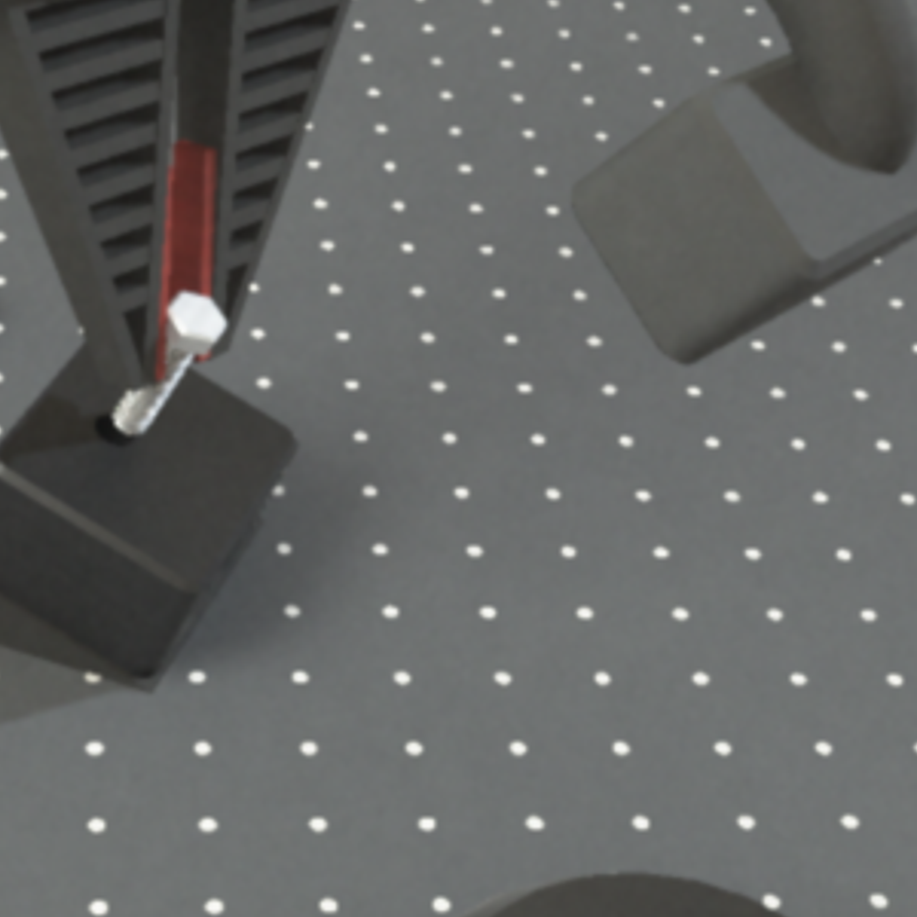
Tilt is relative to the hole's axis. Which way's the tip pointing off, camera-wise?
Away from the camera.
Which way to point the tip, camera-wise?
Toward the camera.
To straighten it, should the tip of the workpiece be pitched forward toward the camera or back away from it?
The tip should be pitched forward toward the camera.
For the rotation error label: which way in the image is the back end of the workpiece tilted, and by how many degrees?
Right, 4°
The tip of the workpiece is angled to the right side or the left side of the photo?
It is angled to the left side.
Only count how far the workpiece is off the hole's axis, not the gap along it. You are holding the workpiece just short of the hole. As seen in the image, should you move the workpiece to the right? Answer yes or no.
No
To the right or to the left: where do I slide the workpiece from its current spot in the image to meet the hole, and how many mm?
To the left, 1.3 mm
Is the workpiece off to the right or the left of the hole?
It's off to the right.
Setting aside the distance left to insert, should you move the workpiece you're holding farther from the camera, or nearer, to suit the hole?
Nearer
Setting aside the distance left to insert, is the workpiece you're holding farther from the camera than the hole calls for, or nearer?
Farther
